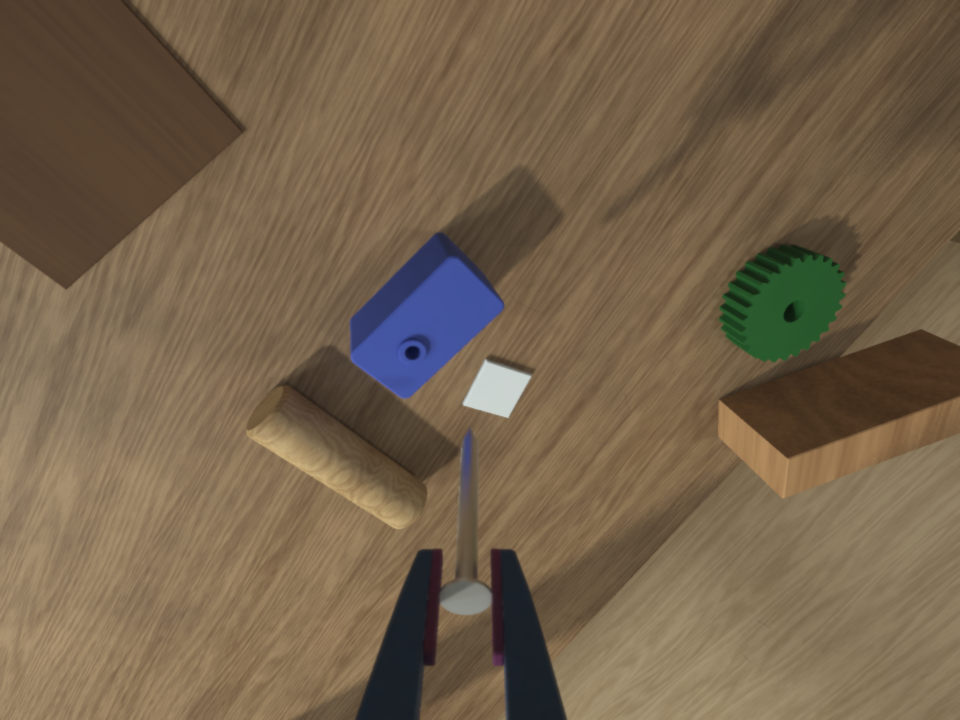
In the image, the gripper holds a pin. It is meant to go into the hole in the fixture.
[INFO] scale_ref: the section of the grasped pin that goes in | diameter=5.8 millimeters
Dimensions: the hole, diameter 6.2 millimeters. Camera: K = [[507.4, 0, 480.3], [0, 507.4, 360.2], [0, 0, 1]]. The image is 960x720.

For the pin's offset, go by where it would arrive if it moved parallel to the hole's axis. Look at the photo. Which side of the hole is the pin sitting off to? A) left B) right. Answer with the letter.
B
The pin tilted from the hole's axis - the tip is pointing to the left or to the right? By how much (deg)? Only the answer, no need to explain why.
right, 13.0°
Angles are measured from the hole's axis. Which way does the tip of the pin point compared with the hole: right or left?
Right
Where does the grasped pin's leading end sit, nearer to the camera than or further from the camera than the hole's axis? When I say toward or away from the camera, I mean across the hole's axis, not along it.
further
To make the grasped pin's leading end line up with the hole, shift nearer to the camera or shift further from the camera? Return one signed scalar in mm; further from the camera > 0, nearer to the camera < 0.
-18.1
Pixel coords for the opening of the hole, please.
(412, 353)
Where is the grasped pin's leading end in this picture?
(470, 427)
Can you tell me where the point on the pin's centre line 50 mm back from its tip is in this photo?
(467, 544)
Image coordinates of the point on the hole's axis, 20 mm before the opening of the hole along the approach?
(419, 379)
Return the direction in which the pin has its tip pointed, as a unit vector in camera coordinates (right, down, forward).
[0.00, -0.50, 0.87]
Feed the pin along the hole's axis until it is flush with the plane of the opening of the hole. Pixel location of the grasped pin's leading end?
(454, 382)
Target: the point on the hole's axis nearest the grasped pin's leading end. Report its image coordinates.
(423, 397)
